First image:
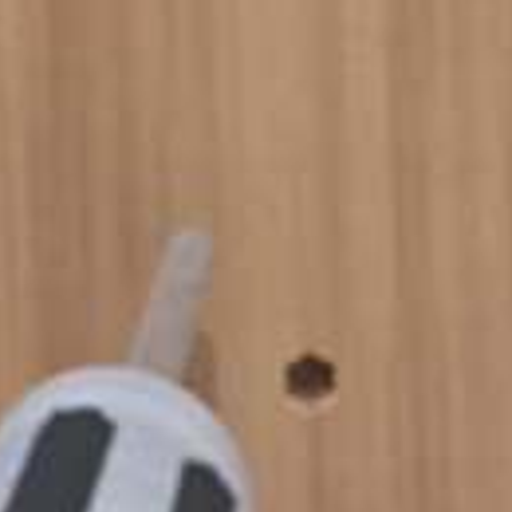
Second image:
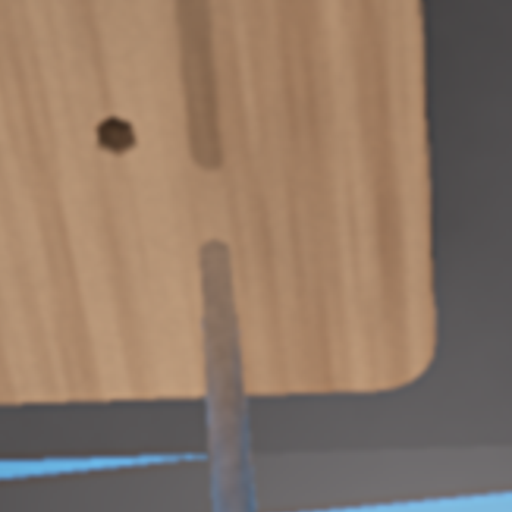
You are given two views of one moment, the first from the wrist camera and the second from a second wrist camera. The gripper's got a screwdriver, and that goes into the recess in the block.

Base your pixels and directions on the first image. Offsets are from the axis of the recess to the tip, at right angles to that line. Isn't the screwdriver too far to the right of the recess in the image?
No

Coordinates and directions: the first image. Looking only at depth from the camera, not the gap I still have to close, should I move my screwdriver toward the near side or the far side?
Toward the far side.

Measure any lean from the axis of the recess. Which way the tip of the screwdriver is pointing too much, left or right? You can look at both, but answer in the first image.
It points too much to the right.

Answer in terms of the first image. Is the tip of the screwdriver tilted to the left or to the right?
The tip is tilted to the right.
